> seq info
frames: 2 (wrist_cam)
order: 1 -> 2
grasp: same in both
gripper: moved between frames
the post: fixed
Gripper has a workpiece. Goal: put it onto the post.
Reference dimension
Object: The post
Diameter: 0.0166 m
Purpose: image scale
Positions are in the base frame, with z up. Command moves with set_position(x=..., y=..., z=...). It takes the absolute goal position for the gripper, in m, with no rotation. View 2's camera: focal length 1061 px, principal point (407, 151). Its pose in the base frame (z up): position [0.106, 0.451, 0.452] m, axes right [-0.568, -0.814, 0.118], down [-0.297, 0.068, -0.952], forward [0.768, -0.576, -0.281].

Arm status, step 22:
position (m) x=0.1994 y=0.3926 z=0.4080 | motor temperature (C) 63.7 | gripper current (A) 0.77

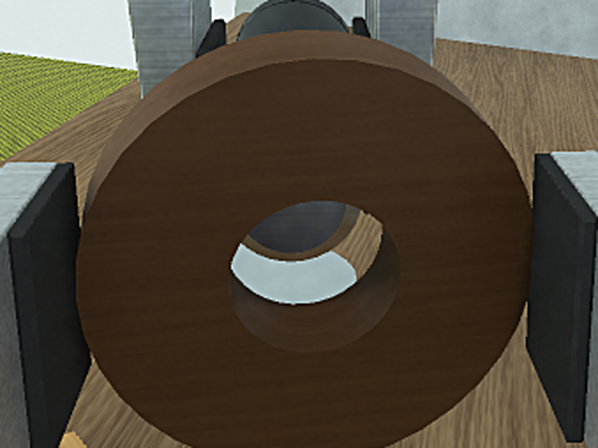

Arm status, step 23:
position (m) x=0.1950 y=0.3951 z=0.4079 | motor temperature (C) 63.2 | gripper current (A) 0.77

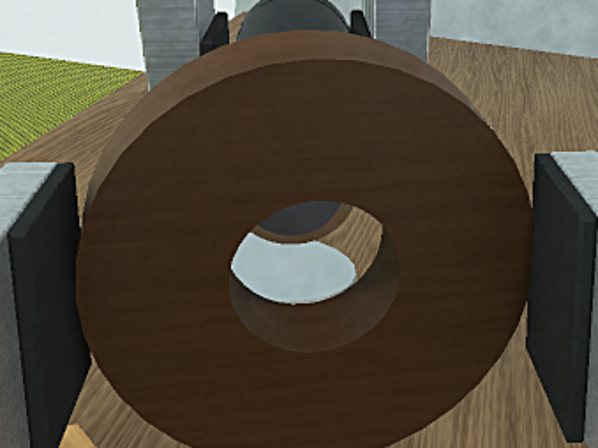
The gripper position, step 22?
x=0.1994 y=0.3926 z=0.4080
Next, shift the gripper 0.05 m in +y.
set_position(x=0.1950, y=0.4451, z=0.4079)
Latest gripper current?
0.77 A
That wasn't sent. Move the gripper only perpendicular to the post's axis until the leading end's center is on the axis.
set_position(x=0.1958, y=0.3966, z=0.4101)
